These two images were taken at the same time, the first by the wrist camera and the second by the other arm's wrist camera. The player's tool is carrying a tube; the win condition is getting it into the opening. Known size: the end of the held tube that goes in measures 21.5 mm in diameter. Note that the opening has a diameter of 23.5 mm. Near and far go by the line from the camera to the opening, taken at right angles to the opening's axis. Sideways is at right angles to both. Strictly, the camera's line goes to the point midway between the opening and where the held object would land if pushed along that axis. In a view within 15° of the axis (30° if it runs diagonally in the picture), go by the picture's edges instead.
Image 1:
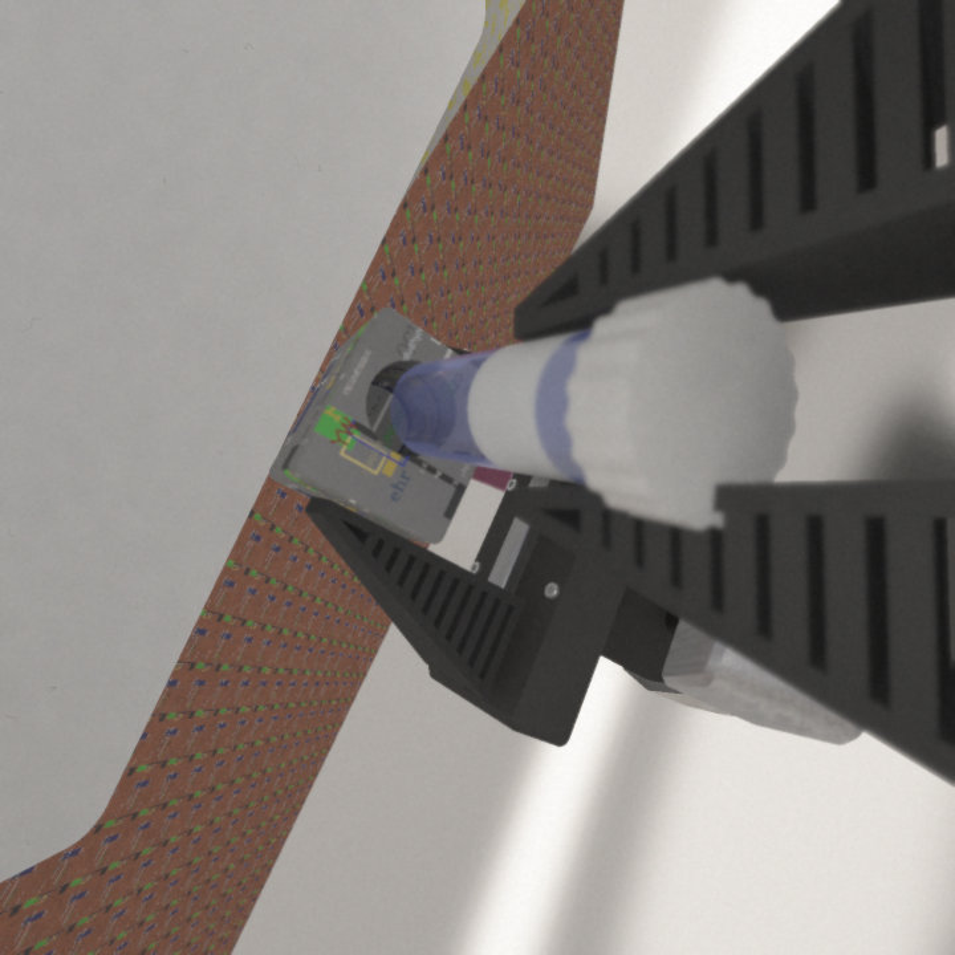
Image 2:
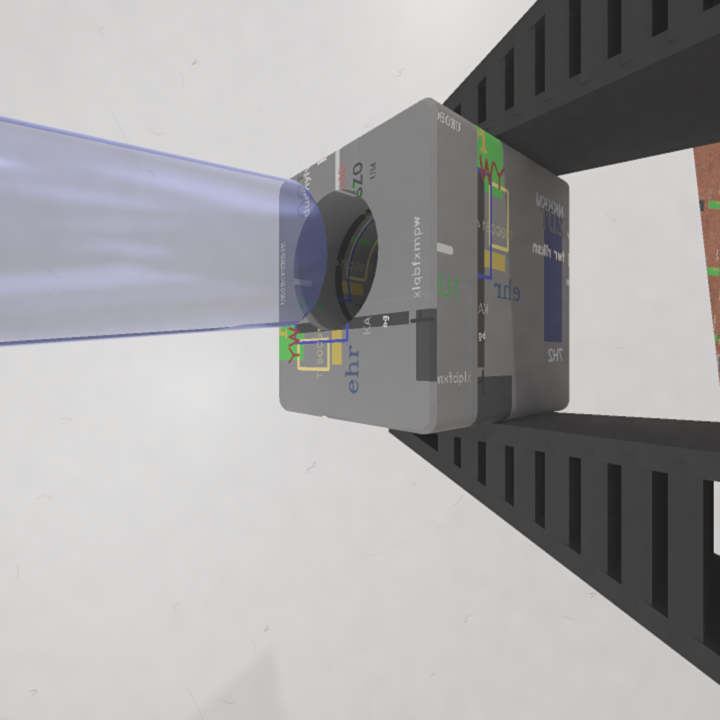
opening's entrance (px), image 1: (412, 408)
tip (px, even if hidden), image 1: (433, 409)
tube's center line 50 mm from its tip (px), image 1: (566, 408)
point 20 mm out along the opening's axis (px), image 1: (447, 395)
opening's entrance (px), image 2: (330, 261)
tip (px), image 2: (285, 255)
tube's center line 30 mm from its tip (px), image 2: (44, 239)
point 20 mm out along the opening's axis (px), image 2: (216, 239)
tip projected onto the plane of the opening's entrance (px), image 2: (337, 265)
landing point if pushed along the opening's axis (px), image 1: (417, 415)

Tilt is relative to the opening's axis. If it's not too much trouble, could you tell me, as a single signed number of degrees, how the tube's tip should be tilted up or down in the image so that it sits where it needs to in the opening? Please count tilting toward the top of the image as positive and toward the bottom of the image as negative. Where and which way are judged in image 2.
-5°

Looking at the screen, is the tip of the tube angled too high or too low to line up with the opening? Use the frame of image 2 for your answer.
Too high

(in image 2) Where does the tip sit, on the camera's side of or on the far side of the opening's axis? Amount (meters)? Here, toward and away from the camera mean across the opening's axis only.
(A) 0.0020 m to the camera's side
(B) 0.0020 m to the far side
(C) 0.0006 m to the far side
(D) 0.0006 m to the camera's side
A

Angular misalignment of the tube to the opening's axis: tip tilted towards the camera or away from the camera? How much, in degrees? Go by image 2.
away, 5 deg

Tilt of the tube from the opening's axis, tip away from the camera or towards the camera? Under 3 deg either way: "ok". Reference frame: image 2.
away
